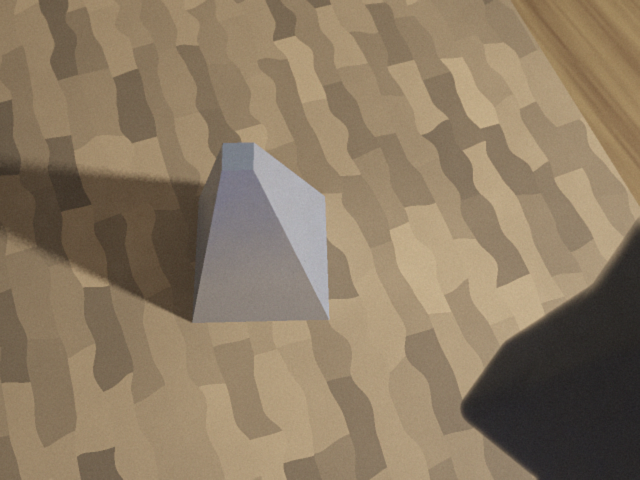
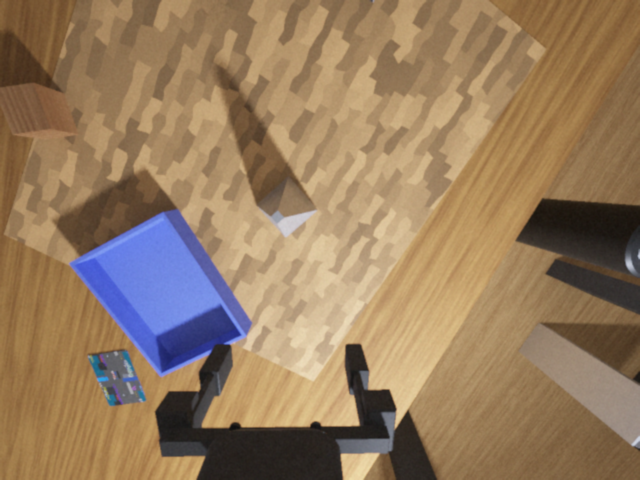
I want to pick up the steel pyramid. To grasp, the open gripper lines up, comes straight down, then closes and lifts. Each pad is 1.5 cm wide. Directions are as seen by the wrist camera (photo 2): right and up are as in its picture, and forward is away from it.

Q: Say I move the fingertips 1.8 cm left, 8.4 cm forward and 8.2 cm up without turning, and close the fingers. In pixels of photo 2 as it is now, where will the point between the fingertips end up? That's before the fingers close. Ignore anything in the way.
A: (281, 234)

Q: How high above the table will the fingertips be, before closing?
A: 4.7 cm

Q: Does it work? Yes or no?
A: No
